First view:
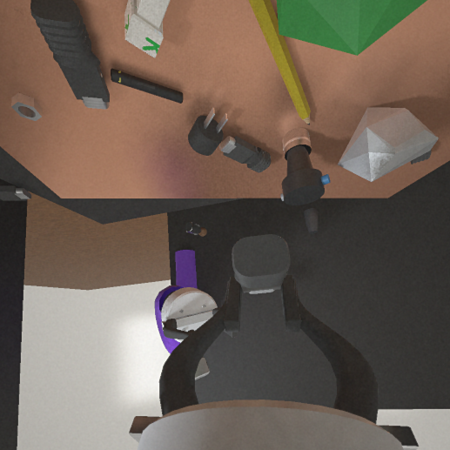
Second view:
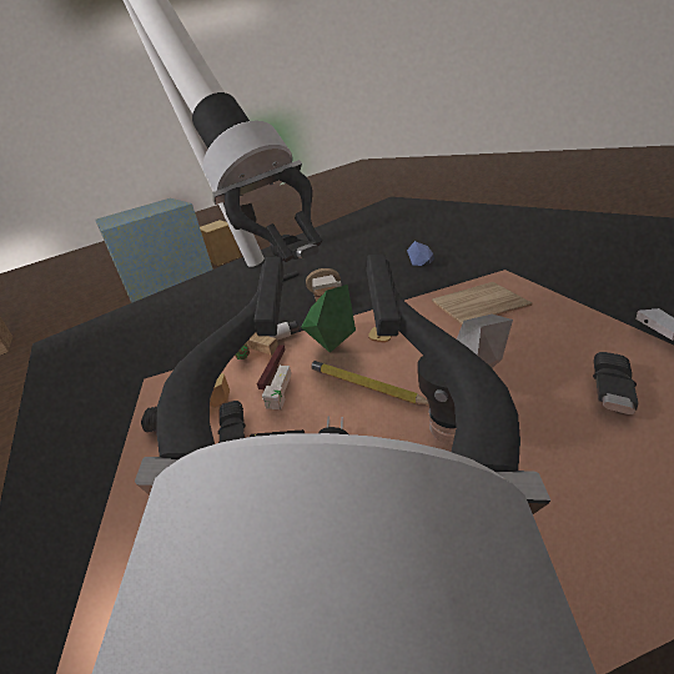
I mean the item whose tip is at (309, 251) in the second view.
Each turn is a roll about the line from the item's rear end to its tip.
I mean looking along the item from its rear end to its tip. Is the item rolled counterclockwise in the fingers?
yes
